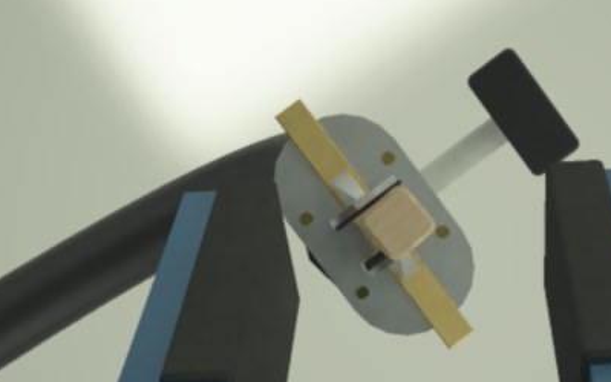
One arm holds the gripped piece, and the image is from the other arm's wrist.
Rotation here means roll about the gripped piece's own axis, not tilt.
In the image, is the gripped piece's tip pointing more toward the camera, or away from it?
toward

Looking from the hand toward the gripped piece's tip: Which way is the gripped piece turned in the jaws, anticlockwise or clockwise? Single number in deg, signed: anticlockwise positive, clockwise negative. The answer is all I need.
-4
